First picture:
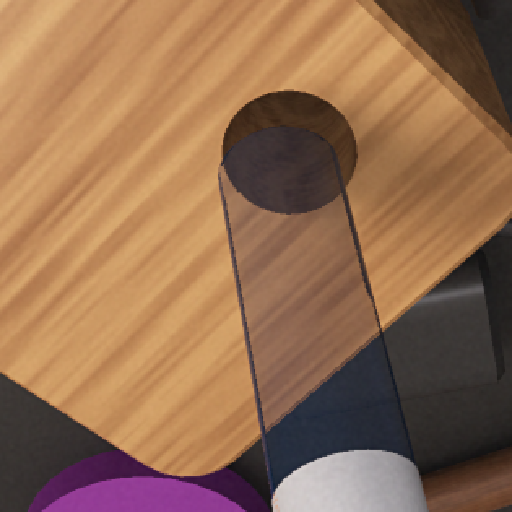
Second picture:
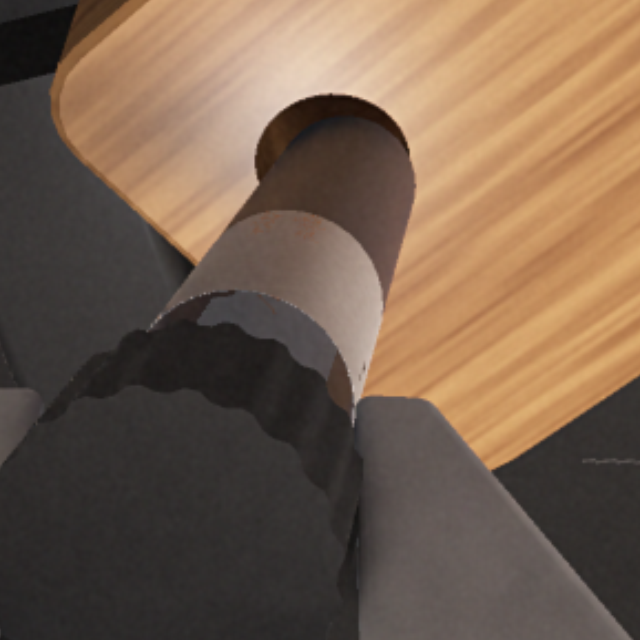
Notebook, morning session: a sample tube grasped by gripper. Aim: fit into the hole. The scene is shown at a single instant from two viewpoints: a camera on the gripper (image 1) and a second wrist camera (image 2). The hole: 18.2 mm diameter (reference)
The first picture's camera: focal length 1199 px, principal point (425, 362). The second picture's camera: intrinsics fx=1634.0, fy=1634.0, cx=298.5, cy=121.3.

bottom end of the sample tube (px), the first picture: (278, 168)
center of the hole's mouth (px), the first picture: (289, 154)
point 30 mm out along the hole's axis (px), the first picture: (292, 267)
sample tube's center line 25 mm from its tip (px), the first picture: (308, 312)
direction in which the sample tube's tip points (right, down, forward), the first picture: [-0.22, -0.79, 0.58]
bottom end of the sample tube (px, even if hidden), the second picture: (346, 183)
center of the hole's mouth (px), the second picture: (332, 162)
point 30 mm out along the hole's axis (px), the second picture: (334, 309)
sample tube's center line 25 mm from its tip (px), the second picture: (321, 233)
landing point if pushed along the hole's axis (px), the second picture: (346, 164)
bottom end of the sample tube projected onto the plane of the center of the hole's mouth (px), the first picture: (278, 153)
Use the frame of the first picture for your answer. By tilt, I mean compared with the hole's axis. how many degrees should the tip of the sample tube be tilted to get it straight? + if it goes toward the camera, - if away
-18°
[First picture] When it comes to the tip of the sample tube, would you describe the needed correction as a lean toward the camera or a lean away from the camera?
Away
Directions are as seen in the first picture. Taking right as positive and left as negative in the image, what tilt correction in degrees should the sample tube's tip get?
8°
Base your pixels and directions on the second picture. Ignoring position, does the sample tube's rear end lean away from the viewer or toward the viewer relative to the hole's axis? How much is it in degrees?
18 deg toward
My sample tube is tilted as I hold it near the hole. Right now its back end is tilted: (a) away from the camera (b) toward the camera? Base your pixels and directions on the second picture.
b
